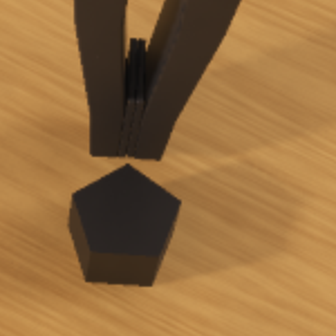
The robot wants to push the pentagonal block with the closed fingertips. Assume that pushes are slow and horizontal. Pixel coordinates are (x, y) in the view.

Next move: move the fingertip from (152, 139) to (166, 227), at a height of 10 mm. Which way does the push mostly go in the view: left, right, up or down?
down

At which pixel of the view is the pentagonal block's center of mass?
(123, 228)

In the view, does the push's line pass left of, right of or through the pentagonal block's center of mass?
Right of it

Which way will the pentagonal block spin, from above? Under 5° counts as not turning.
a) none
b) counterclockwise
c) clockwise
c
